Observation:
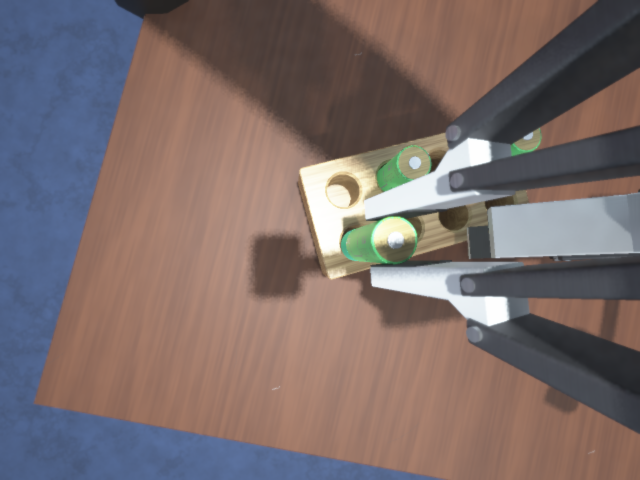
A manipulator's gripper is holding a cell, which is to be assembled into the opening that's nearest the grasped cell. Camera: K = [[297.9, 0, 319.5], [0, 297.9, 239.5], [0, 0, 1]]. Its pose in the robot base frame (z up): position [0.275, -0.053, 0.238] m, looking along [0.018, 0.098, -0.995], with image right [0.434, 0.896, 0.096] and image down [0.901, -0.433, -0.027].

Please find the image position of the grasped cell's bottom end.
(356, 245)

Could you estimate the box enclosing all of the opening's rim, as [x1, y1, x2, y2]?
[341, 224, 373, 257]

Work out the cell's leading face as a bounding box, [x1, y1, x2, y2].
[340, 229, 371, 260]

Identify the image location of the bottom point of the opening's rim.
(357, 258)

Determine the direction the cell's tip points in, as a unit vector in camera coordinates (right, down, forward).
[-0.12, 0.05, 0.99]

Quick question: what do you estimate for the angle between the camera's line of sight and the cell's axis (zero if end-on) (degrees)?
14

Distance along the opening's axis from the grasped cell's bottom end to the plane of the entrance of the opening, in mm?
Unclear from nearly end-on: about 0 to 18 mm. A side view would help.

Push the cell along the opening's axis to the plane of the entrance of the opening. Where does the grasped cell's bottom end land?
(354, 245)

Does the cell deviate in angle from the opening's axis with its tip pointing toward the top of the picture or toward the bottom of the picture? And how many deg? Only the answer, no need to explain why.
1° down

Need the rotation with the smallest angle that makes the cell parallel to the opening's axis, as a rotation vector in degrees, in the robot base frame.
[2, 0, 0]

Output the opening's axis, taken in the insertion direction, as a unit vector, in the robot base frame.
[0.00, 0.00, -1.00]

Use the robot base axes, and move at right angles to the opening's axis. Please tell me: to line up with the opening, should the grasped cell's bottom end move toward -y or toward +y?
+y

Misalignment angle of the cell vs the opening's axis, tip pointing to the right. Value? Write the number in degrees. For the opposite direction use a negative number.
-1

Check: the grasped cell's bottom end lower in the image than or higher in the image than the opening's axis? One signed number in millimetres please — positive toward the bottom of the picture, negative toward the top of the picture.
2.7

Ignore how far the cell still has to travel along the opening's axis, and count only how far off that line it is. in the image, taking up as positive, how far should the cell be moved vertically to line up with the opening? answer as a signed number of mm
+2.7 mm

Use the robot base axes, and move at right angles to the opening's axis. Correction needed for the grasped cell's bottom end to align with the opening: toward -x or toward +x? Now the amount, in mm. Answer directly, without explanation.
1.5 mm -x

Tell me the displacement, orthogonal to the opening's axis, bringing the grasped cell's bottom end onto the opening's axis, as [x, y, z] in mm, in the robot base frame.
[-1.5, 3.1, 0.0]

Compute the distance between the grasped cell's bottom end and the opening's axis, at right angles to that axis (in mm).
3.4
